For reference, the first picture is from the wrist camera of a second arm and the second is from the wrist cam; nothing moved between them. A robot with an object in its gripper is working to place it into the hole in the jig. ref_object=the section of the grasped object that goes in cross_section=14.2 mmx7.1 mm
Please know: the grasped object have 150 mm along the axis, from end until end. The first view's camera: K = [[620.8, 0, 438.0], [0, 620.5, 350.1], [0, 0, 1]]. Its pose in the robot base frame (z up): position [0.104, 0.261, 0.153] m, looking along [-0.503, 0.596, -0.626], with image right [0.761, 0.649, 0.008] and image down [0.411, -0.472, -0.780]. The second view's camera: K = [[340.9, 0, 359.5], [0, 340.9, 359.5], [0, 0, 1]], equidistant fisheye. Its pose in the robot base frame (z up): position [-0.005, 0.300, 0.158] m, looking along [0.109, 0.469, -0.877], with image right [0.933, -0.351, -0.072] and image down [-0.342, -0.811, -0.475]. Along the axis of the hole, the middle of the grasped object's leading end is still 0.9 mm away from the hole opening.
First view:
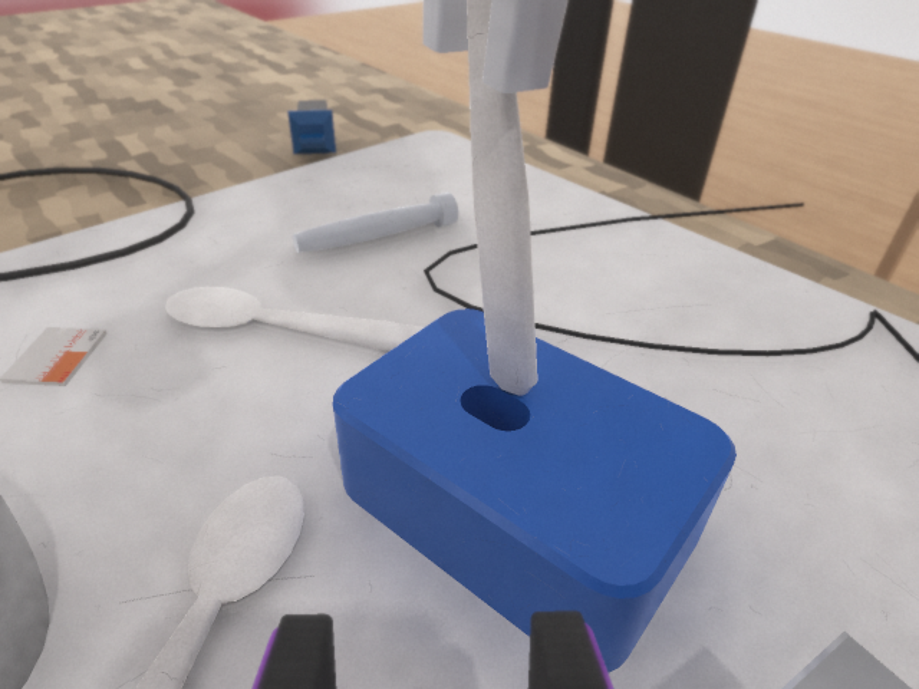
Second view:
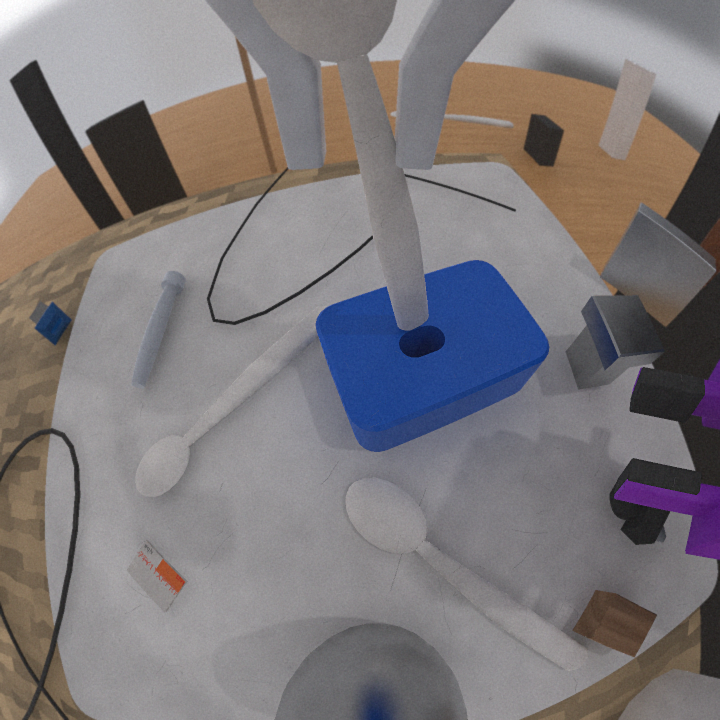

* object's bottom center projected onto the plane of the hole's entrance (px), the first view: [513, 390]
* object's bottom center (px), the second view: [413, 324]
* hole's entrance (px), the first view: [494, 407]
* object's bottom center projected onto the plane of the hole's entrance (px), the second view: [413, 325]
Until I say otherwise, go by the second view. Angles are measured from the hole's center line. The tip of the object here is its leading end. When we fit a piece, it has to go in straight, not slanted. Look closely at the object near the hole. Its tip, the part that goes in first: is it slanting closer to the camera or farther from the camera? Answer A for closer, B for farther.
B
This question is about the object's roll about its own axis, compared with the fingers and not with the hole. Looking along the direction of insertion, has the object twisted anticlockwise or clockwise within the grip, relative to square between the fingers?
anticlockwise
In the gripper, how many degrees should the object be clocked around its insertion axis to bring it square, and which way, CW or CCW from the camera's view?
22° CW
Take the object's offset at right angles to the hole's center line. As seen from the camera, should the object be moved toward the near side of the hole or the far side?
near
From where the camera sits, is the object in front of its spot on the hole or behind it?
behind
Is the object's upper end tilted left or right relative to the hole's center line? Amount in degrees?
8° left
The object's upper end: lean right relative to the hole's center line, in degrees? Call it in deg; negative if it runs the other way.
-8
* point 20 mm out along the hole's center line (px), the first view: [500, 349]
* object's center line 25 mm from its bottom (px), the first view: [508, 309]
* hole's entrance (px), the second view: [422, 341]
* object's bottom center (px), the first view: [514, 388]
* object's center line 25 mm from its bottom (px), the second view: [407, 290]
